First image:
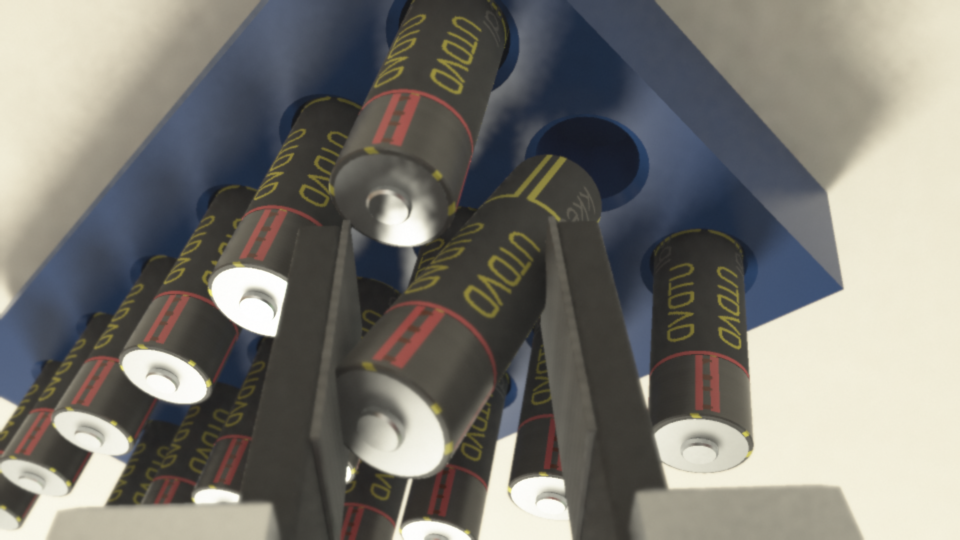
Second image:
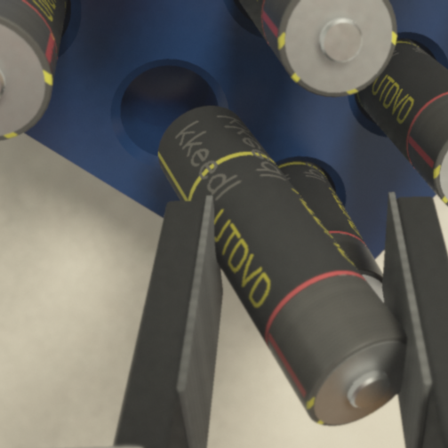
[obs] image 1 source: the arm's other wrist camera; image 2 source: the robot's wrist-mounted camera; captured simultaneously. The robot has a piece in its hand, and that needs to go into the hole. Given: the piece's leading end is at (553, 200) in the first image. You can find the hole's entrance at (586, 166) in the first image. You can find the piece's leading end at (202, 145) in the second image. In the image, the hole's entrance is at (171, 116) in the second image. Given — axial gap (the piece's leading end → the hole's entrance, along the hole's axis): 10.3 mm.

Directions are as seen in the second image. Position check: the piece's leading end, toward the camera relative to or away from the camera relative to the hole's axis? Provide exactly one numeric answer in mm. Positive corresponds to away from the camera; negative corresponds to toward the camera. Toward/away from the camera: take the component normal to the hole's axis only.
1.8
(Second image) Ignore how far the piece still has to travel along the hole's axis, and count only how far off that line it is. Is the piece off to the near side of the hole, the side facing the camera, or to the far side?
far
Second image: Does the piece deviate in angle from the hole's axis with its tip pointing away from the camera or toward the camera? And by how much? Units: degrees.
Toward, 13.5°
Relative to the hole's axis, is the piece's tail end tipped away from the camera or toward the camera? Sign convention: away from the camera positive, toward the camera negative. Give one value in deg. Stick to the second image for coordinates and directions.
13.5
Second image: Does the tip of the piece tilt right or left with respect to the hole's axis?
Left
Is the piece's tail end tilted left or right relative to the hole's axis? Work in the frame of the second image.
Right
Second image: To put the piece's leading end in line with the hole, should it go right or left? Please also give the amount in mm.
Left, 3.6 mm
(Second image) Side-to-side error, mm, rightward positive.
3.6 mm
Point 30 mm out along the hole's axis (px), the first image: (565, 312)
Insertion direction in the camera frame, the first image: [0.17, -0.71, 0.68]
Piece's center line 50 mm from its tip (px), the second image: (365, 384)
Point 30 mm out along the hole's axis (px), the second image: (188, 198)
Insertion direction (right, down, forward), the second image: [-0.25, -0.50, 0.83]
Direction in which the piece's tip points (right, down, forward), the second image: [-0.47, -0.62, 0.63]
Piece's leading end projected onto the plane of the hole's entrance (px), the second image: (195, 121)
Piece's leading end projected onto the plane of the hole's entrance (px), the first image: (561, 156)
